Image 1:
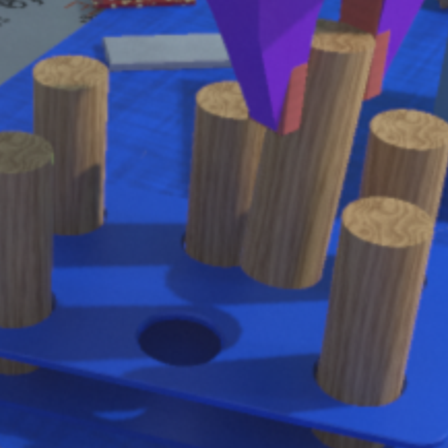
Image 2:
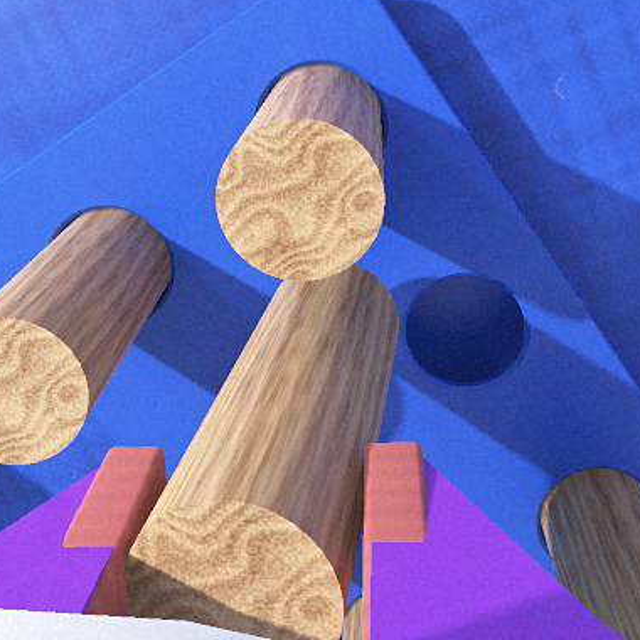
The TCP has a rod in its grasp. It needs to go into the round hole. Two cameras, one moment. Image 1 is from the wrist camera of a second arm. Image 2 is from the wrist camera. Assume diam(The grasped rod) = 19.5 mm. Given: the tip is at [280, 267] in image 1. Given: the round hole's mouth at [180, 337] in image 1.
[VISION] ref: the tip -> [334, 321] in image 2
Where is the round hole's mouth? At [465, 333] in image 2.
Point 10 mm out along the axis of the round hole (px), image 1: [183, 304]
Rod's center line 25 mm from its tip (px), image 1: [300, 173]
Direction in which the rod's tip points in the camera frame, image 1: [-0.11, 0.85, 0.51]
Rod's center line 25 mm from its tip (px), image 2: [303, 405]
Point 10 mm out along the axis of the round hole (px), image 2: [472, 360]
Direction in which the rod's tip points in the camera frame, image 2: [0.13, -0.21, 0.97]
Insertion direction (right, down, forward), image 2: [0.02, -0.21, 0.98]
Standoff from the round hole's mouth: 17.4 mm
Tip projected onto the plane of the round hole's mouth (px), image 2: [338, 279]
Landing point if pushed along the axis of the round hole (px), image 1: [272, 325]
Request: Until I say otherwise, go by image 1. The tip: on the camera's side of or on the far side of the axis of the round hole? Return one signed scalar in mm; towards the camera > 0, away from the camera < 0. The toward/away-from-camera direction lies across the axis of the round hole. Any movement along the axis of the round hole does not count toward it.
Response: -9.0
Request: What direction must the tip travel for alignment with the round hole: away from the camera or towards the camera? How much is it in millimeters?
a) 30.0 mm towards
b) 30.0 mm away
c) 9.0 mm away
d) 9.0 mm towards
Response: d
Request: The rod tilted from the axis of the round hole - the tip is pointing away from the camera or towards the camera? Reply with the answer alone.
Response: Towards
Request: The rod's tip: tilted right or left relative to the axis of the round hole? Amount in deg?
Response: 4 degrees left
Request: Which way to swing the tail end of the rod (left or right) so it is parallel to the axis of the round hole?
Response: Left
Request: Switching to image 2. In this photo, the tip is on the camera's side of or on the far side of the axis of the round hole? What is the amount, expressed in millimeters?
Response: 11.5 mm to the camera's side
